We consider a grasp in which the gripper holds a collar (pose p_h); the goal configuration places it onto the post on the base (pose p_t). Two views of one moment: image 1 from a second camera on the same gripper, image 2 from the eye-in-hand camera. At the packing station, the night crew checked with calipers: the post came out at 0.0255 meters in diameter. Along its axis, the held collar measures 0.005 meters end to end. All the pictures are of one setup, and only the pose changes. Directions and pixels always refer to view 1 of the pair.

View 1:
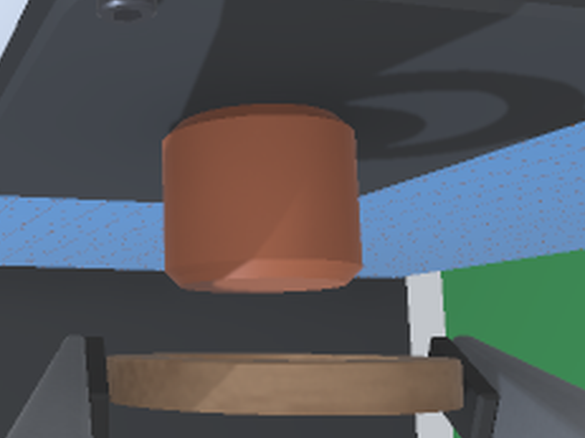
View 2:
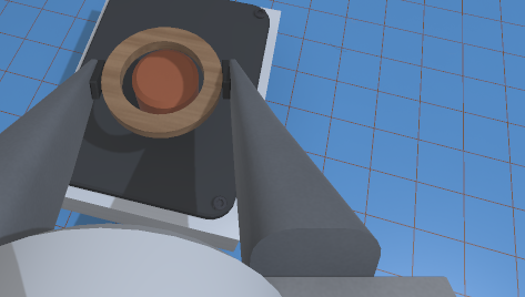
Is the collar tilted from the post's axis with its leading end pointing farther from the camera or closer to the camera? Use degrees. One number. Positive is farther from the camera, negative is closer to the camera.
-2

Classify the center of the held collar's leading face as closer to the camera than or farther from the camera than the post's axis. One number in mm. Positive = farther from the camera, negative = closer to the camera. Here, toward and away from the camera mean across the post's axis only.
-7.9

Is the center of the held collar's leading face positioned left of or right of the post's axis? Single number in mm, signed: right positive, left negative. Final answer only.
1.3
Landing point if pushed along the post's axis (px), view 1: (271, 279)

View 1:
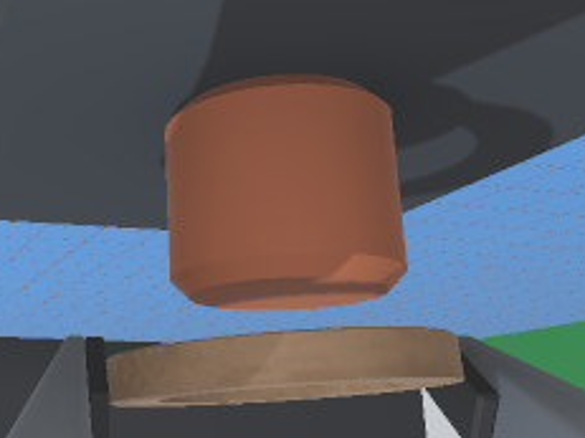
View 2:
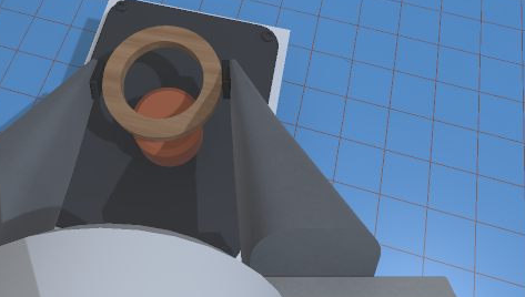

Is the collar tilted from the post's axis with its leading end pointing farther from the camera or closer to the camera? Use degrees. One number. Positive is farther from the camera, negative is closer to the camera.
-1

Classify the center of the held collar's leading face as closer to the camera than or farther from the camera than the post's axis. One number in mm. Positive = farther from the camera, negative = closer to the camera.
11.4

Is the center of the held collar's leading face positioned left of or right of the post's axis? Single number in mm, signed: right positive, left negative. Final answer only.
-1.9
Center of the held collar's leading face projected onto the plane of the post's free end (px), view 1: (270, 311)

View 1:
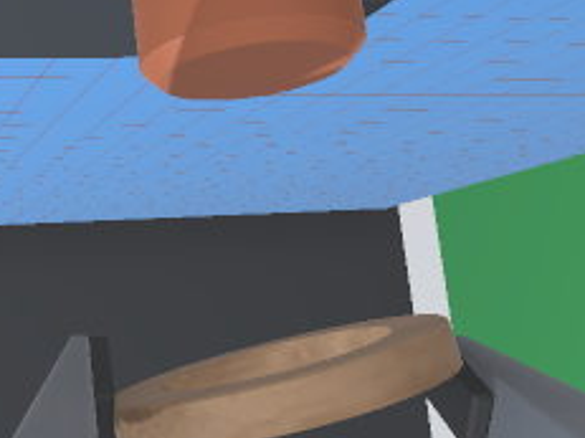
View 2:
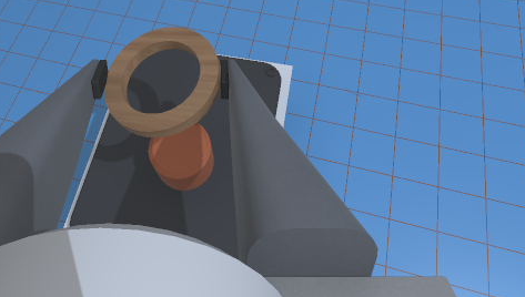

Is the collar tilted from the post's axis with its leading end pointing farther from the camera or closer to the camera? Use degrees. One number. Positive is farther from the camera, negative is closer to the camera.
-5

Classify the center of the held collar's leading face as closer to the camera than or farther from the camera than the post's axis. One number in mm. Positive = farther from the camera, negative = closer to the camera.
11.3

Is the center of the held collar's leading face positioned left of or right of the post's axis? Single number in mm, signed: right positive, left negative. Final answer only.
-1.9
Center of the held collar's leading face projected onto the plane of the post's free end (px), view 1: (239, 100)

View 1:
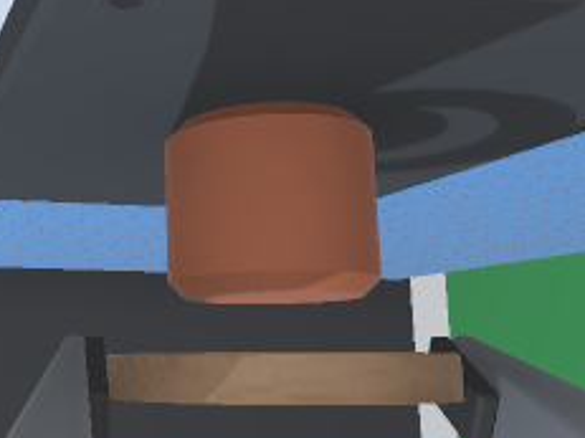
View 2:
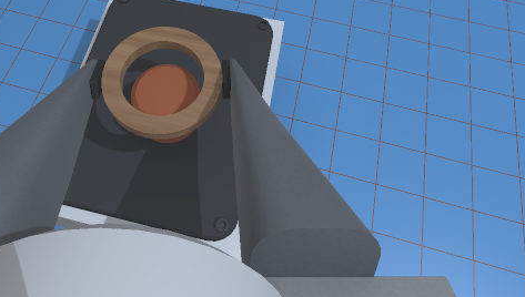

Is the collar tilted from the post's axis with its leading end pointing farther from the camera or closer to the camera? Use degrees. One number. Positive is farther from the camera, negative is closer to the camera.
0

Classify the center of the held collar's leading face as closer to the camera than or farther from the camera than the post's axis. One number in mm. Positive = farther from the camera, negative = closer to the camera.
0.0

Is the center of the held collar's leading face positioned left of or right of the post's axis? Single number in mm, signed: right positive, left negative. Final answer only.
0.0
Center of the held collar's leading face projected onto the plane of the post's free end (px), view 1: (272, 297)

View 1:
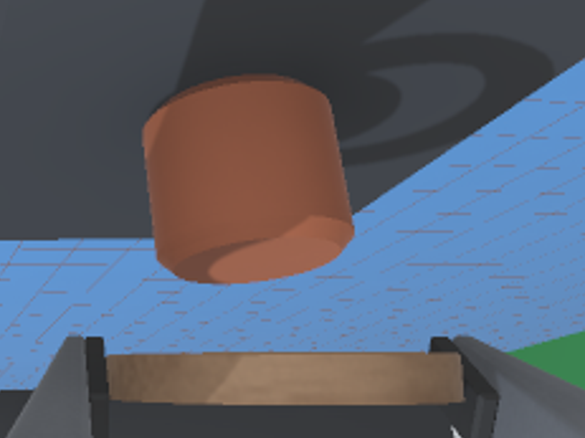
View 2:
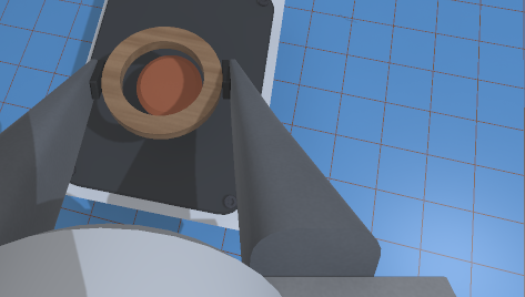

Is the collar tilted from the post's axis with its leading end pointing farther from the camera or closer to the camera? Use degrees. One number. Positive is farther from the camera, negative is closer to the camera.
-8

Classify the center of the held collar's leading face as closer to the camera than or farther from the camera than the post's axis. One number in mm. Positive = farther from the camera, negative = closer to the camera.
-3.5

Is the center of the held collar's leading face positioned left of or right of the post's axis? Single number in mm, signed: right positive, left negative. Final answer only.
0.6
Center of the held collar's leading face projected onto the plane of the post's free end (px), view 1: (259, 255)

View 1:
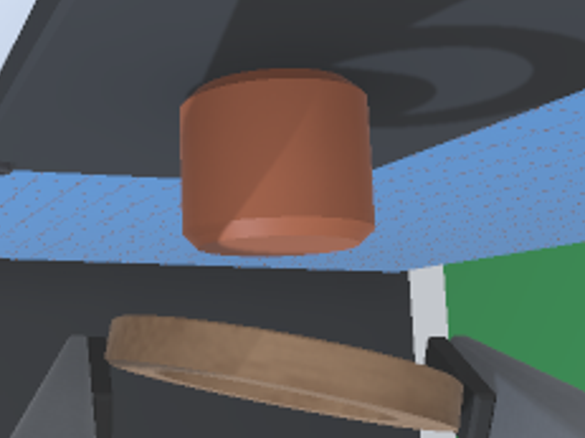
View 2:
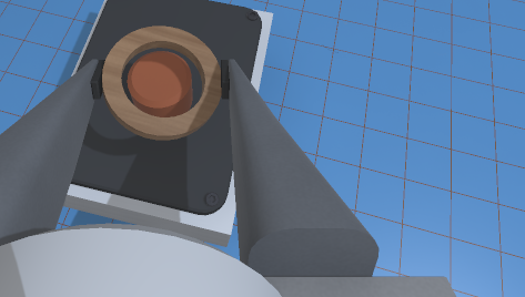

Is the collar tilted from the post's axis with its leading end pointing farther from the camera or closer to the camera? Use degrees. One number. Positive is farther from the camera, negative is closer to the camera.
5

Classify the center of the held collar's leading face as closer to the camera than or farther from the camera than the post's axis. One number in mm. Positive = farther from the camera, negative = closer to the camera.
-10.9

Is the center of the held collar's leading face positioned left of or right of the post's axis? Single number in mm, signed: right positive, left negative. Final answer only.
-0.4
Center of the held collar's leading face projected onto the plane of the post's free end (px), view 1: (273, 235)
